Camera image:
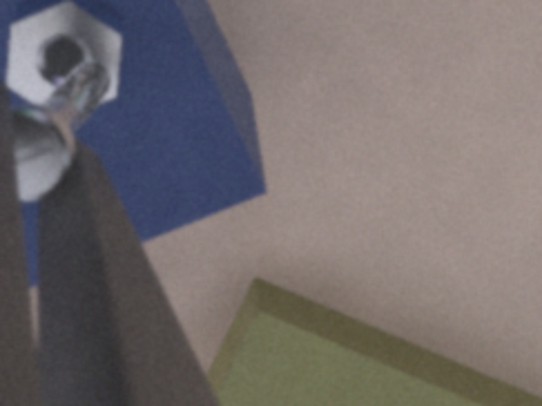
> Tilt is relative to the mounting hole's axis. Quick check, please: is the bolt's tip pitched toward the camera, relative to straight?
No
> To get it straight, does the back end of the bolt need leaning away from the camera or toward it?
Away from the camera
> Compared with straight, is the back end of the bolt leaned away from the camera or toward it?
Toward the camera
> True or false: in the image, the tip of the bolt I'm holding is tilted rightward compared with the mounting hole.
True
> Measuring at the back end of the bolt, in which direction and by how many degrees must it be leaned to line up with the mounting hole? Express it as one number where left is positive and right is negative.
-10°
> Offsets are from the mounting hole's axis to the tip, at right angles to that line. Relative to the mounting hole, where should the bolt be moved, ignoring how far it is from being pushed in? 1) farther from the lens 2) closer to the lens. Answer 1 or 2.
2
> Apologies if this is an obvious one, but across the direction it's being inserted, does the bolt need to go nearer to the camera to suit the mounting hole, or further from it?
nearer
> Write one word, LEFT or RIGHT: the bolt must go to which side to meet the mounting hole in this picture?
LEFT
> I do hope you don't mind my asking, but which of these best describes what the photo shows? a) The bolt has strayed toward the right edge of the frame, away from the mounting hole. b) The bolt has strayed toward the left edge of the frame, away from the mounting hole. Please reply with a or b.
a
